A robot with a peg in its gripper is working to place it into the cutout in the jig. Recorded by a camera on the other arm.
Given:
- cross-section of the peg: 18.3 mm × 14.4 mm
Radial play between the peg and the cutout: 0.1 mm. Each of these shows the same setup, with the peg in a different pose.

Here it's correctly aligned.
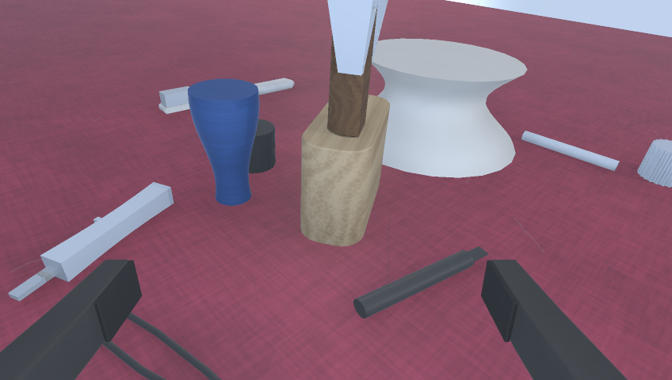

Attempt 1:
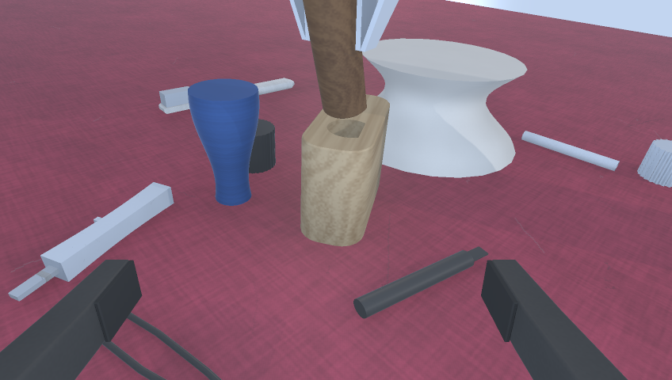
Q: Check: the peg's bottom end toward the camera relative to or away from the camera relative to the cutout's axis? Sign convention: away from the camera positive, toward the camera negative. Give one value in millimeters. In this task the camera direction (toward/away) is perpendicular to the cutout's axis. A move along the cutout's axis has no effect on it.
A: -1

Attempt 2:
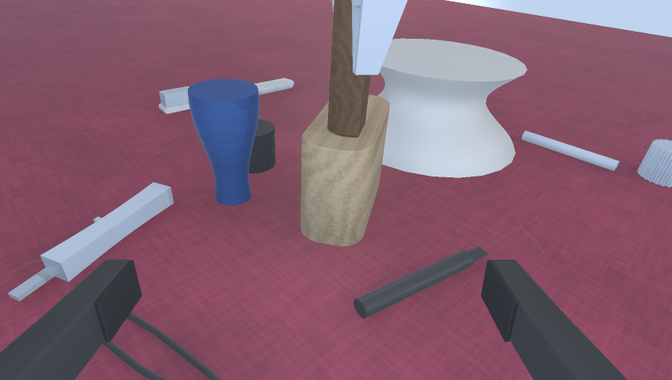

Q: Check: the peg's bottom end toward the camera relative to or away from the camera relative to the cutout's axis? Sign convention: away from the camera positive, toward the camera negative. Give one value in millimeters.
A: 0

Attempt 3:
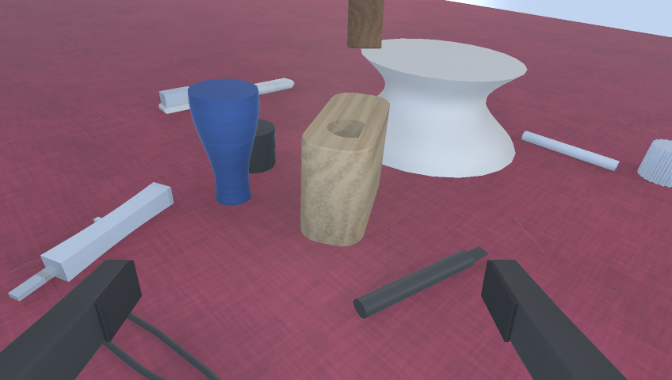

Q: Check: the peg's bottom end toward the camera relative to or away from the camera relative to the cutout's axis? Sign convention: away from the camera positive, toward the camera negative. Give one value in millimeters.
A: 26

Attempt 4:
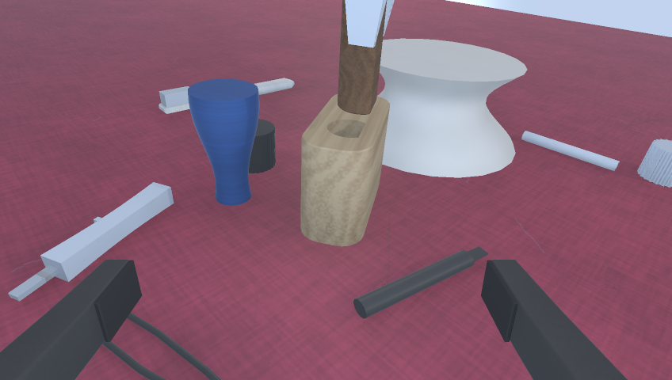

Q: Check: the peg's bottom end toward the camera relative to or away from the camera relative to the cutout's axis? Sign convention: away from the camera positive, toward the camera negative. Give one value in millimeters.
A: 0

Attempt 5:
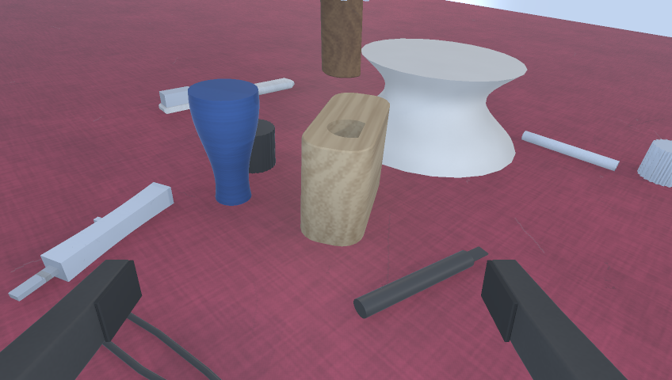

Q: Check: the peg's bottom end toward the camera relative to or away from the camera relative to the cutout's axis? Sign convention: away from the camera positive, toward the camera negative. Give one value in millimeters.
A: 5

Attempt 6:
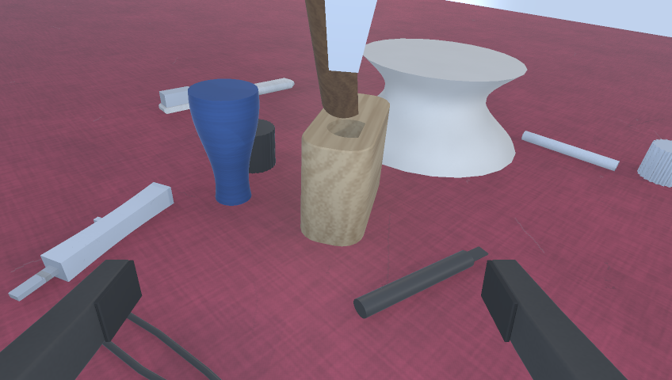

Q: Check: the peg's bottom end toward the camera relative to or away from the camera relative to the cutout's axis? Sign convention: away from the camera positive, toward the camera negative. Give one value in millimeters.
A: 0

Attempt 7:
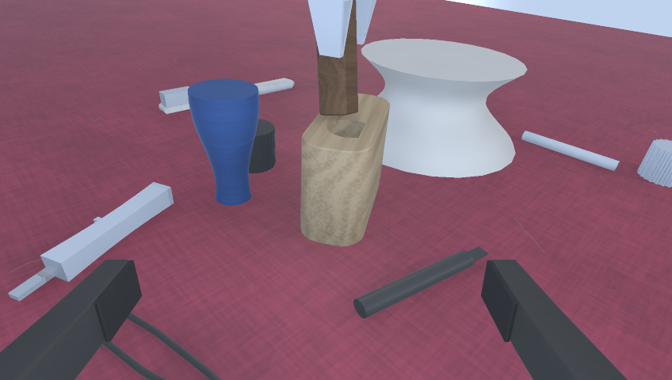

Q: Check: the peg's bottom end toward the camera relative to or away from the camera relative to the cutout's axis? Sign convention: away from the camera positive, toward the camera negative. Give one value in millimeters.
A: 8
